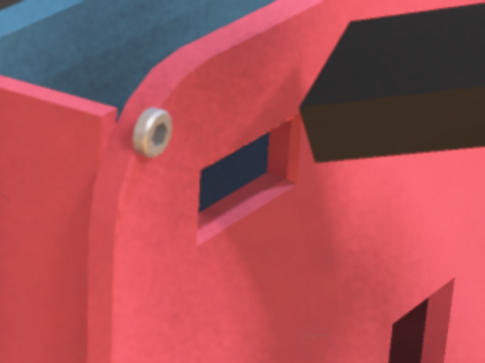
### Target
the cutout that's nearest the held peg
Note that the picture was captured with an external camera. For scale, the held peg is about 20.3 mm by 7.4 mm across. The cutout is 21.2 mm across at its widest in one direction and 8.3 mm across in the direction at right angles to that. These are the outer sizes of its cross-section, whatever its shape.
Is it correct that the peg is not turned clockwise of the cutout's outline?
Yes
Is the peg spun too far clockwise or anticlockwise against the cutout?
anticlockwise
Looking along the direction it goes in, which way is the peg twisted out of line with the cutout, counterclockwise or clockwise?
It's twisted 13° counterclockwise out of line.
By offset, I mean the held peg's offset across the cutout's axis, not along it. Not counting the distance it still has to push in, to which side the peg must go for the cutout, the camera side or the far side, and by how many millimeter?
To the far side, 6.8 mm.
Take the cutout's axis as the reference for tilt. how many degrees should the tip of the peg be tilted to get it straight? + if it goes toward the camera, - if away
-3°
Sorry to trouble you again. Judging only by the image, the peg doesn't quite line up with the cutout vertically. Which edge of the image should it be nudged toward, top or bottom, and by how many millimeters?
Bottom, 12.6 mm
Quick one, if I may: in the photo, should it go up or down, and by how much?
Down, 12.6 mm
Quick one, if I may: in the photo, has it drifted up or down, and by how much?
Up, 12.6 mm
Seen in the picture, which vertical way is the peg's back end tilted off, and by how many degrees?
Up, 19°
